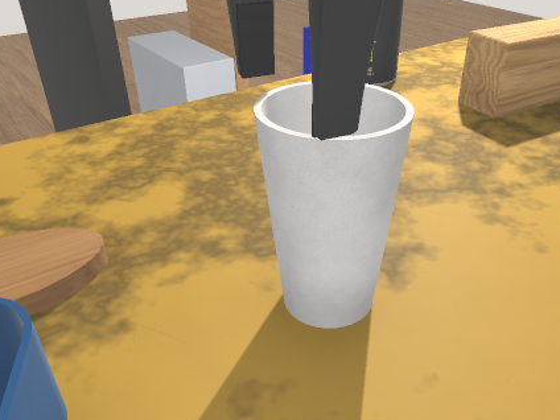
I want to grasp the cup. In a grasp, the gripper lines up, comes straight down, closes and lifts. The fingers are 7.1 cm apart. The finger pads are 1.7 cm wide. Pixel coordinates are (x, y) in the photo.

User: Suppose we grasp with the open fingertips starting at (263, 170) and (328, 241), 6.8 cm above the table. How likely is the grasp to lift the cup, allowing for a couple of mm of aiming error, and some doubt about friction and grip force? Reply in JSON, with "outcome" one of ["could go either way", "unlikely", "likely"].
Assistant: {"outcome": "likely"}
